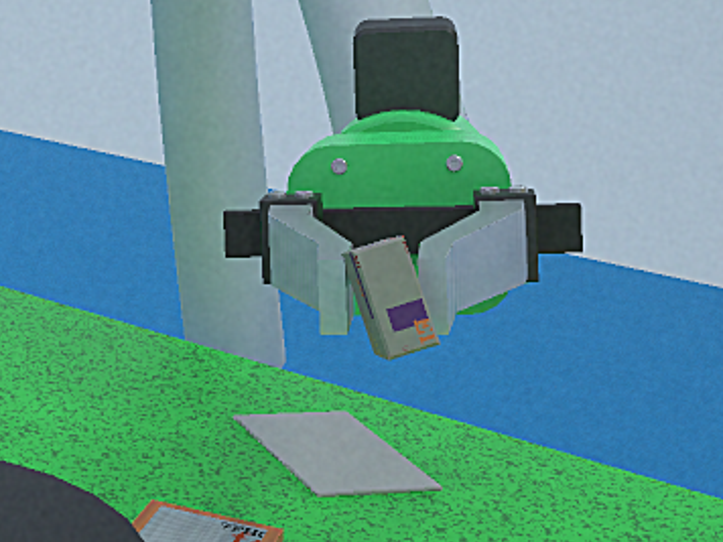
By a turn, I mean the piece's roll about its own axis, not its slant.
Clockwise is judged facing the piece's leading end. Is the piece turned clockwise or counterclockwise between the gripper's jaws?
Counterclockwise

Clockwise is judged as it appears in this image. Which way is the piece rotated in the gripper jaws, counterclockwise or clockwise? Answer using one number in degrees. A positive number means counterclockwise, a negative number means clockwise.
17

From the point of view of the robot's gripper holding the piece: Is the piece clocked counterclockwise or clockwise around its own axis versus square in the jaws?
Clockwise

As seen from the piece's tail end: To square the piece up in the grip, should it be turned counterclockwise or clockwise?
Counterclockwise
